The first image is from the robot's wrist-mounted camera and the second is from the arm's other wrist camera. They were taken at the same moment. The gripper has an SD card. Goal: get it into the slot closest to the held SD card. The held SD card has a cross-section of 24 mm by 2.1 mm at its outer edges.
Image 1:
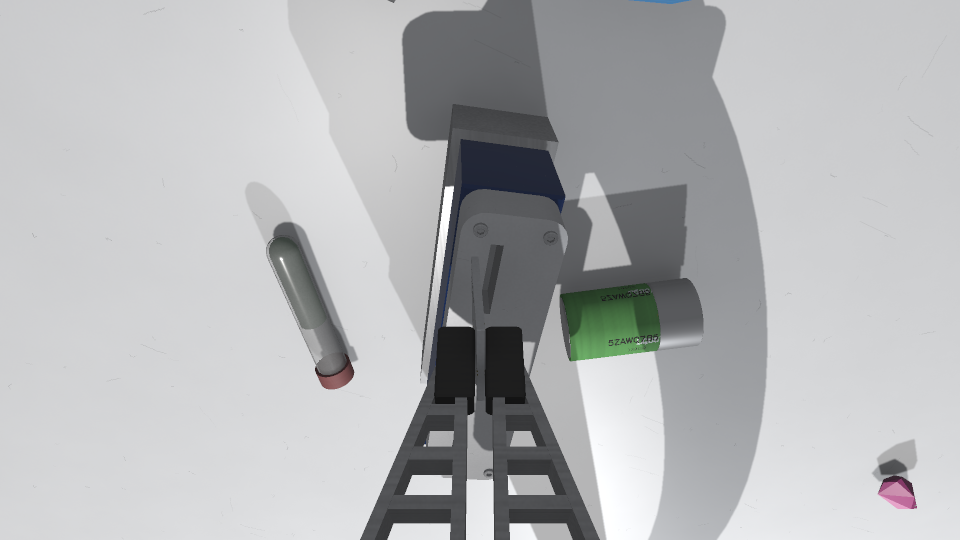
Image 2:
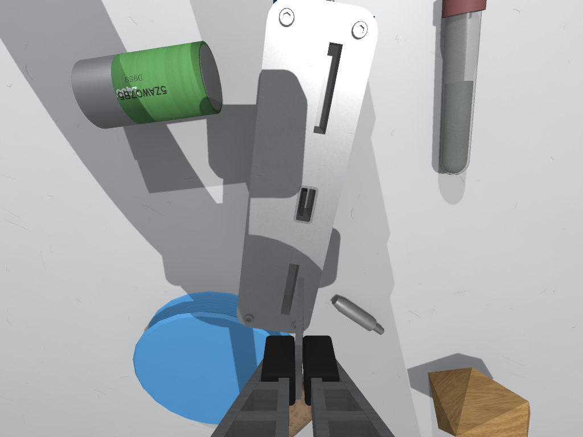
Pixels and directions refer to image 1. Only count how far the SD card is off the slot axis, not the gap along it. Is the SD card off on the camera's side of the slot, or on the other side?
the camera's side

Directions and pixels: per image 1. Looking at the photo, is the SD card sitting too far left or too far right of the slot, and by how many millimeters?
Too far left, 5 mm

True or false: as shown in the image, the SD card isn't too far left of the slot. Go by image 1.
False

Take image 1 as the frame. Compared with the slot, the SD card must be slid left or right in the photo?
Right

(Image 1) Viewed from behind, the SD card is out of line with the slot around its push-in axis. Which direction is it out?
Counterclockwise

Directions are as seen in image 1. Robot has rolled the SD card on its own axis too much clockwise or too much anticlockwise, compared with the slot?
anticlockwise

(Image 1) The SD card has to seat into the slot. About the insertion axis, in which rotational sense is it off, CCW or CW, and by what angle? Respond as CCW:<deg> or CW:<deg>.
CCW:9.0
